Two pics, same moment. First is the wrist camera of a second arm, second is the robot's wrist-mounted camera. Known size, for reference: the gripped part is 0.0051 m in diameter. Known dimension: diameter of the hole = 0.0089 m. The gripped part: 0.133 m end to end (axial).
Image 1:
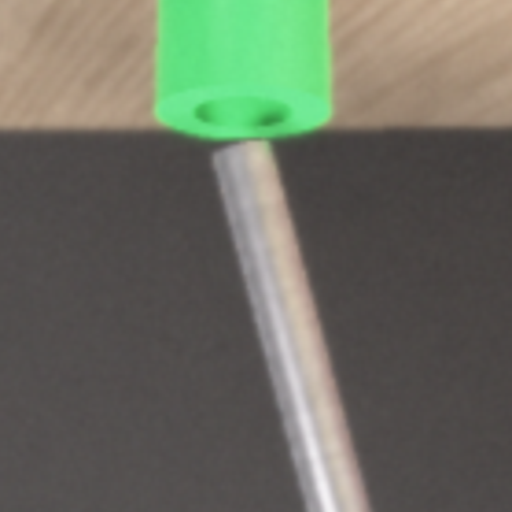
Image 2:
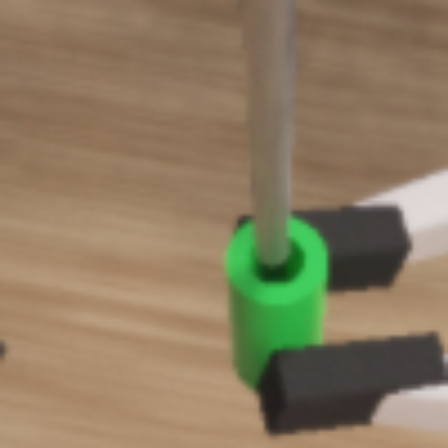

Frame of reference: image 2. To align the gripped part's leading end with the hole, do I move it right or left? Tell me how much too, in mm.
0.7 mm right

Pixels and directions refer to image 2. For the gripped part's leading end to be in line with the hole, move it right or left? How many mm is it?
0.7 mm right

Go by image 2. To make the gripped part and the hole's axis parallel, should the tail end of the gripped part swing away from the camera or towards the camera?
away

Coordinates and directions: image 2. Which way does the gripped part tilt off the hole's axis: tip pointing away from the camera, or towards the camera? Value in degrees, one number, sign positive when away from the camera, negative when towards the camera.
15

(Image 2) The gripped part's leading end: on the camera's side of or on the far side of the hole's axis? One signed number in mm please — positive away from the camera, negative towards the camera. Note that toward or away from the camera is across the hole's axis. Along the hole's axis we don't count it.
0.0
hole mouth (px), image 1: [243, 112]
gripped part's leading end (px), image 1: [241, 150]
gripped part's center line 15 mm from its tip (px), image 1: [286, 316]
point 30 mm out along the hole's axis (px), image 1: [243, 460]
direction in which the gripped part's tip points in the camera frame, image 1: [-0.26, -0.94, 0.23]
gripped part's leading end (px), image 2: [271, 249]
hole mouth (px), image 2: [276, 259]
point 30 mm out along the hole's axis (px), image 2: [276, 153]
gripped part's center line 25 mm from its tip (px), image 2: [271, 205]
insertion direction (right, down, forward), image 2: [0.00, 0.55, 0.84]
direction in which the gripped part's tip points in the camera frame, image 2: [0.01, 0.31, 0.95]
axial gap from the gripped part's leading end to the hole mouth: 3.2 mm
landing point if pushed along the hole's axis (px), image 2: [272, 259]
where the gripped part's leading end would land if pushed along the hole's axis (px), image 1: [241, 115]
